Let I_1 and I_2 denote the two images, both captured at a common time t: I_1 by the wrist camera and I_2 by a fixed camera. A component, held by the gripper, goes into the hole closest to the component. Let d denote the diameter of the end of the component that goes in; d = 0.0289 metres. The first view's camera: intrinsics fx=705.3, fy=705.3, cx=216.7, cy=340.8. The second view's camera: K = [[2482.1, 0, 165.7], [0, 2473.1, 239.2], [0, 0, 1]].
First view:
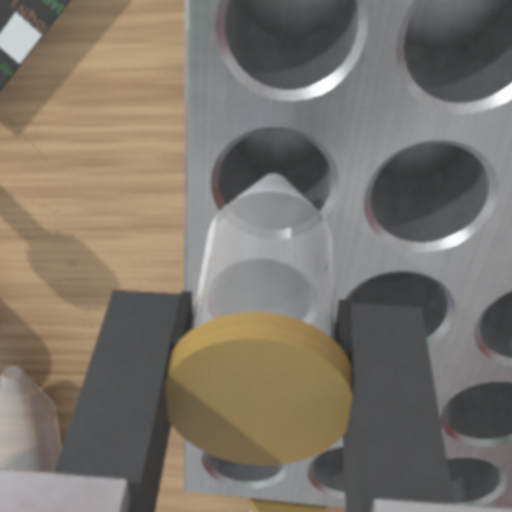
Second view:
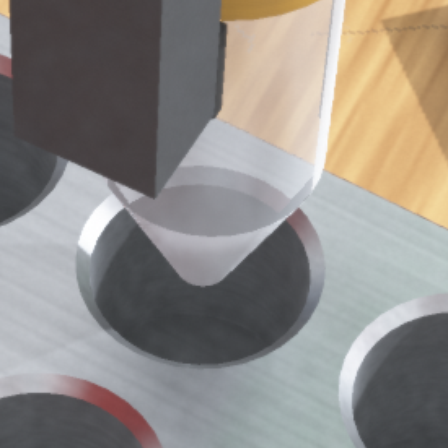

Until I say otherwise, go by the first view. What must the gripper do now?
It's lined up and straight, so slide it straight in.
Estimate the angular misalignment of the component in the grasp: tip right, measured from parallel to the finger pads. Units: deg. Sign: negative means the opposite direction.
0
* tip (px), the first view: (274, 186)
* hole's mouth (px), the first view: (274, 186)
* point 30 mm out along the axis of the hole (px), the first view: (269, 256)
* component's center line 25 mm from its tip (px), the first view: (269, 243)
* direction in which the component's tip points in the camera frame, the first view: [0.10, -0.69, 0.72]
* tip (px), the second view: (202, 263)
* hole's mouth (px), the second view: (200, 264)
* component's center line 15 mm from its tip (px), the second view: (206, 196)
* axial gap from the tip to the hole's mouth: 0.2 mm
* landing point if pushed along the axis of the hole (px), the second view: (202, 264)
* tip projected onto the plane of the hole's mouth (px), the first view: (274, 185)
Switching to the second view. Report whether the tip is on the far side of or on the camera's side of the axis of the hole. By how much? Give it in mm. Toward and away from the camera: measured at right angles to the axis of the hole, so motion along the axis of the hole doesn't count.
0.0 mm
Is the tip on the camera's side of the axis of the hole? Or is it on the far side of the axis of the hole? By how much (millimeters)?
0.0 mm
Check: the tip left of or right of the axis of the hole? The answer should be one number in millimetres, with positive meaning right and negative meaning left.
0.2
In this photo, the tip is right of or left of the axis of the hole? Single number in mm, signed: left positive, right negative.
-0.2
